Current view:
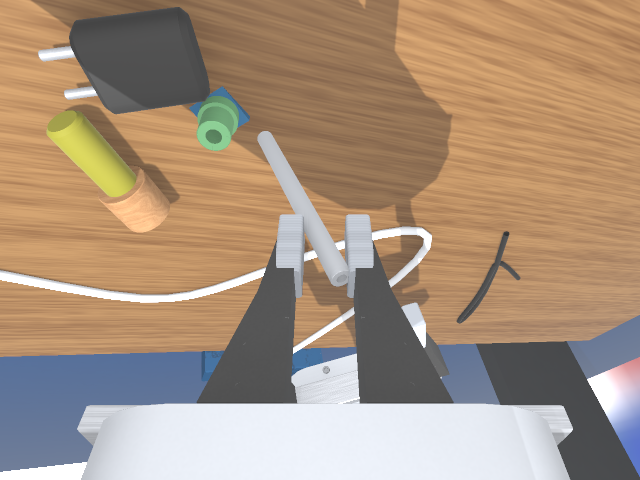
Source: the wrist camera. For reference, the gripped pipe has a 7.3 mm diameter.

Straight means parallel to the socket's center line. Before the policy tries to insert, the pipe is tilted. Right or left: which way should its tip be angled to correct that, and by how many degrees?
Right, 16.3 degrees
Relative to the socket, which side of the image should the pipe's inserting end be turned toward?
Right
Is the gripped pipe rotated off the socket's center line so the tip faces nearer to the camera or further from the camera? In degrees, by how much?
5.6° further
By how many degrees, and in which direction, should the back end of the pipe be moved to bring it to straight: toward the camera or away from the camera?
5.6°, away from the camera
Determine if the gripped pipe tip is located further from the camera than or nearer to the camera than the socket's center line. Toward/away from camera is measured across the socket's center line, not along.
nearer
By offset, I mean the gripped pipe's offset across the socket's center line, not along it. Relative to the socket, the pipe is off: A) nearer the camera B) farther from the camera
A
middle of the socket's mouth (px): (213, 136)
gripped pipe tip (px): (264, 138)
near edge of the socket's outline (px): (214, 129)
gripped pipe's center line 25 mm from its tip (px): (279, 165)
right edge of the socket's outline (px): (222, 138)
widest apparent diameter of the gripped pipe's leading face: 15 px
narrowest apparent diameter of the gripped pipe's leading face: 14 px
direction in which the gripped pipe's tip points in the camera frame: [-0.36, -0.63, 0.69]
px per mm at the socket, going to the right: 2.1
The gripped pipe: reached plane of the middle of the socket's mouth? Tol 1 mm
no
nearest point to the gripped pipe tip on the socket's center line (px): (211, 146)
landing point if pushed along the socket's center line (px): (265, 127)
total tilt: 17.2°
